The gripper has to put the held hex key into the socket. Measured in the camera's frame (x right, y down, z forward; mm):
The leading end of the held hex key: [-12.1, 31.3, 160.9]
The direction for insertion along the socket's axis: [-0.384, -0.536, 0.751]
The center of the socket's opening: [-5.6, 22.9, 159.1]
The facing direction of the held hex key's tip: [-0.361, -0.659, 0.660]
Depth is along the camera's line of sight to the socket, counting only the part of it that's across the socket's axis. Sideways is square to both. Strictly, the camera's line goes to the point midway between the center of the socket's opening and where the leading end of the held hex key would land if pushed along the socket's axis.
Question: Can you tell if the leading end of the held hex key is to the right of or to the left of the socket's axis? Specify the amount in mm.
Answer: 9 mm left

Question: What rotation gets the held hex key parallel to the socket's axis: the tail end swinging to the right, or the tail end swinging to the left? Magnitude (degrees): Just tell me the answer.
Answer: 4 degrees right

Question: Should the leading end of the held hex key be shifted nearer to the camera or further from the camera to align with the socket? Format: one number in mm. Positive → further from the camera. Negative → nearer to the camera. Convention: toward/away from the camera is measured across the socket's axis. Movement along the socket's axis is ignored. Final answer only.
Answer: -5

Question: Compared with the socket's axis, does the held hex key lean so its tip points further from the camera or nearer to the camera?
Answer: nearer
